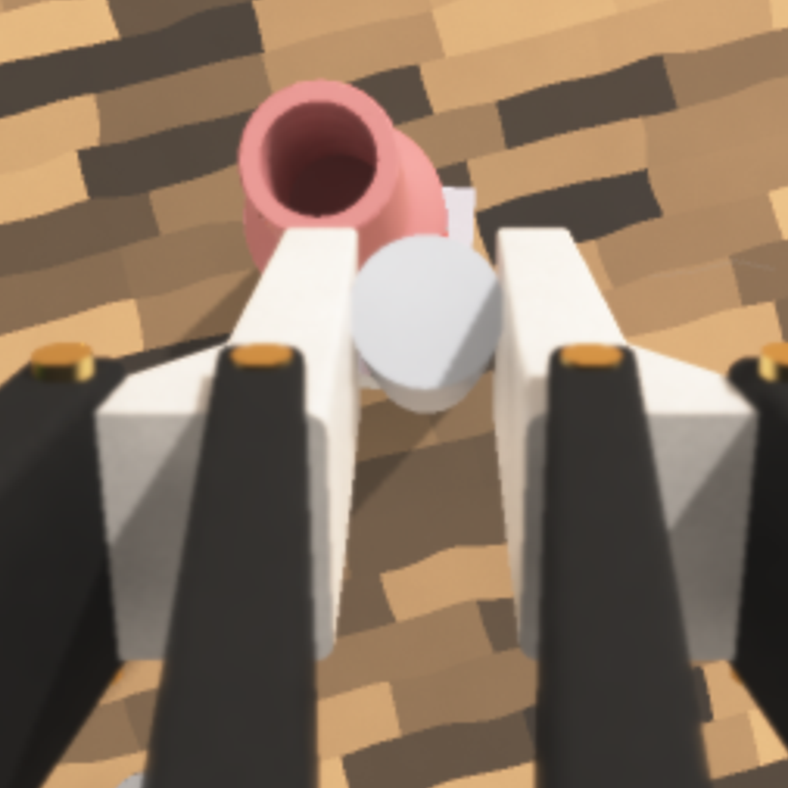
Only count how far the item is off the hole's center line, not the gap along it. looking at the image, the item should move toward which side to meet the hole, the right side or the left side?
the left side
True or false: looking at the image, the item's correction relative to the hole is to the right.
False
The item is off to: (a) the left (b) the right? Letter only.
b
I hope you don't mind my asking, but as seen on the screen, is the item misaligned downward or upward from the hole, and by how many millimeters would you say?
Downward, 26.4 mm
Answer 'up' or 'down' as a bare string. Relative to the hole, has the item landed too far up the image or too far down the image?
down
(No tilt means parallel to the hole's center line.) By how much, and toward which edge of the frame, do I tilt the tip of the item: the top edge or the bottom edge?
5° toward the top edge
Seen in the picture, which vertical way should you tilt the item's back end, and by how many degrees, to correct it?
Down, 5°
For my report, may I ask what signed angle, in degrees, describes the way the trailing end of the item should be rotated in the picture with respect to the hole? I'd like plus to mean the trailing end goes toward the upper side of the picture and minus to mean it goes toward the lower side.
-5°
